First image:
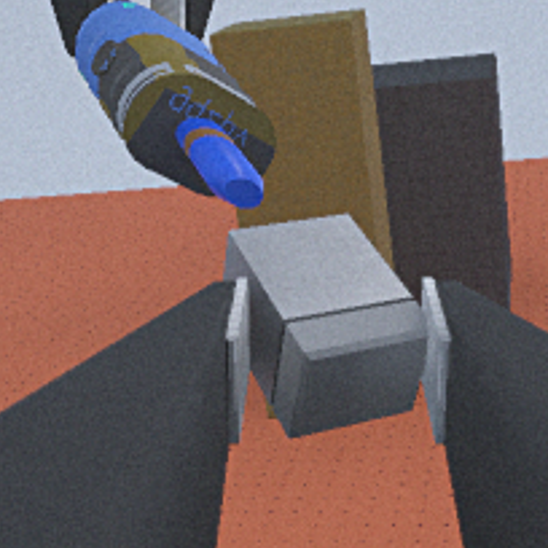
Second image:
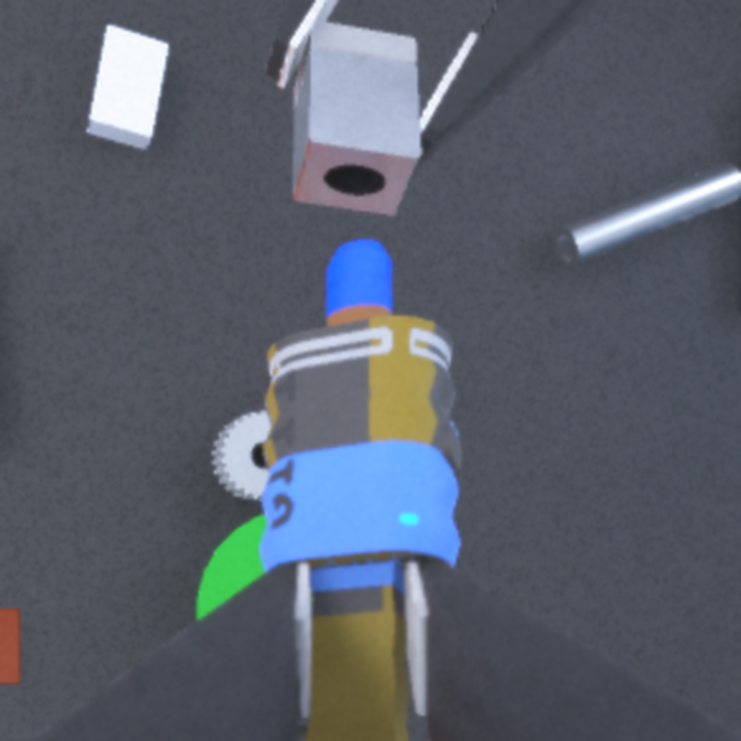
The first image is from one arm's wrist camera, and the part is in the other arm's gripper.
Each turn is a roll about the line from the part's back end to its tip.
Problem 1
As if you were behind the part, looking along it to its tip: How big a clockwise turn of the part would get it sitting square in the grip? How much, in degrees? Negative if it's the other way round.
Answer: +20

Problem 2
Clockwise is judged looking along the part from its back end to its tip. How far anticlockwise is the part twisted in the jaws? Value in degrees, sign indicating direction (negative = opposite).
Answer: +20

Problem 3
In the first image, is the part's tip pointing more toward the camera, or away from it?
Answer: Toward

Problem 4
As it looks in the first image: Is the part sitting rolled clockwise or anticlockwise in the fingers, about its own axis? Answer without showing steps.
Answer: Clockwise

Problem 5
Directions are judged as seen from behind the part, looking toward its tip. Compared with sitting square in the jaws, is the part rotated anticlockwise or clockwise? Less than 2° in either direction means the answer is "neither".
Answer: Anticlockwise
